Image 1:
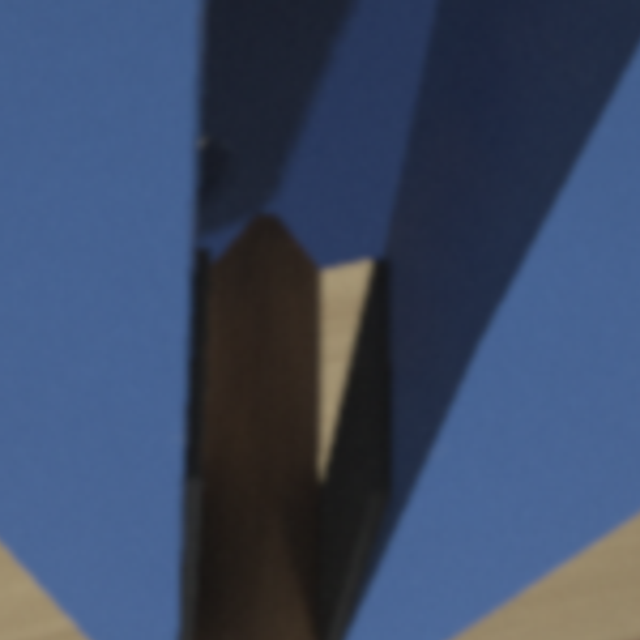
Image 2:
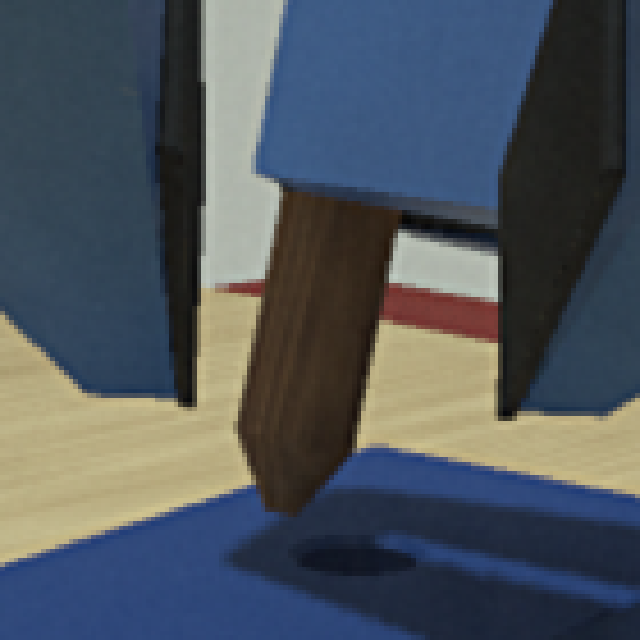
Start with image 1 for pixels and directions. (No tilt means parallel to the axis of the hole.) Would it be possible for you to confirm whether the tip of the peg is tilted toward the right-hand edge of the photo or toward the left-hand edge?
It is tilted toward the right-hand edge.
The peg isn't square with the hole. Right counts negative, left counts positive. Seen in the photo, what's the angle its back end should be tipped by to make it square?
-19°
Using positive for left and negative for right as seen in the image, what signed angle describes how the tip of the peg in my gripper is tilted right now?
-19°
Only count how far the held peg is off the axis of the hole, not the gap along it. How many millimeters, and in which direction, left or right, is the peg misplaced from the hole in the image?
6.0 mm, right
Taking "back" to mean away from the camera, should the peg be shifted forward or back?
forward
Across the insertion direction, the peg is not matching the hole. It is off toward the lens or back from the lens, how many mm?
Back from the lens, 4.2 mm.
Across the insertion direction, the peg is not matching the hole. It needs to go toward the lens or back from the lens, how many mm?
Toward the lens, 4.2 mm.
